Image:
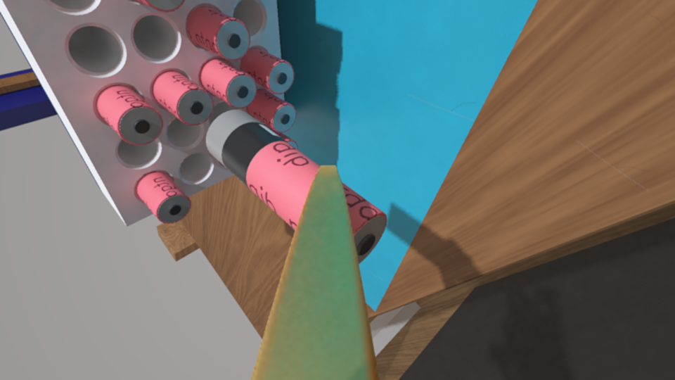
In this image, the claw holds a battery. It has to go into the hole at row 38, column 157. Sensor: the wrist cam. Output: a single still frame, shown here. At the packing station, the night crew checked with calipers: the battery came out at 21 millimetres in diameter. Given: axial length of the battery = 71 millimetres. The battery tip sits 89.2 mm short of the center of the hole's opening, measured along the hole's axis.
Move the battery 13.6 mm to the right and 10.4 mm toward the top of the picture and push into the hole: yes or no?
No. Swing the battery's back end 3 degrees toward the top of the picture, pivoting on its leading end. Then make that move, and slide it straight in.
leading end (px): (230, 134)
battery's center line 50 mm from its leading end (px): (317, 205)
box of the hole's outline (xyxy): [134, 16, 177, 59]
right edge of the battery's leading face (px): (253, 124)
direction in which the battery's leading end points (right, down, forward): [-0.70, -0.52, 0.48]
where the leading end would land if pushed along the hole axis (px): (138, 65)
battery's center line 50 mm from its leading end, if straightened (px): (317, 199)
